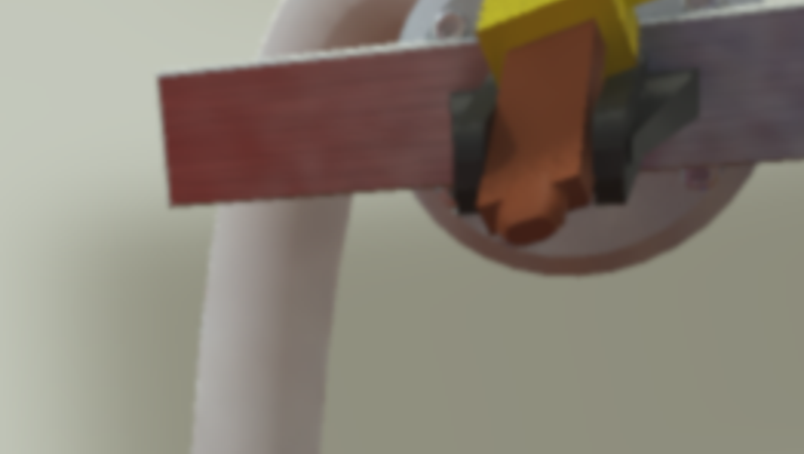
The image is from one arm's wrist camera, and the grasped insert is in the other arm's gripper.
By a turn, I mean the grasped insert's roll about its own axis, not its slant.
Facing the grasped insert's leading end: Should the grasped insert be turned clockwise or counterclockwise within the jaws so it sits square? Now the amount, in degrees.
clockwise, 16°

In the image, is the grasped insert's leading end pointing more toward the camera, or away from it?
toward

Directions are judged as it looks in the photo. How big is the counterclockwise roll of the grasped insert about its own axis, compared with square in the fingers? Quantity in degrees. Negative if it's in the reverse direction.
16

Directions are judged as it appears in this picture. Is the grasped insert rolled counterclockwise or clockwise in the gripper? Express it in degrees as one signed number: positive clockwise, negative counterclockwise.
-16

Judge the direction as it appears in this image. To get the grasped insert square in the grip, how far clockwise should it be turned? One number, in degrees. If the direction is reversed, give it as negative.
16
